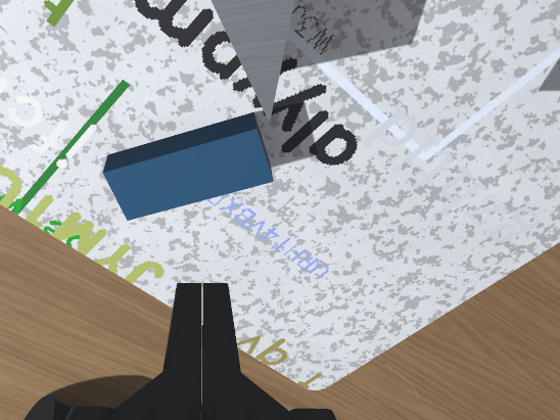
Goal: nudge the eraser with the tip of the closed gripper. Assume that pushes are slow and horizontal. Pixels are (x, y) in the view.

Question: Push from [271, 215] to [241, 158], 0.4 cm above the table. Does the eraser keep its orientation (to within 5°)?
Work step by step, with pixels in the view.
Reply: In the view, it goes mostly up.
The center of mass is at [188, 168].
The push's line passes right of the center of mass.
Pushing up, right of the center of mass, turns it counterclockwise.
Answer: No.
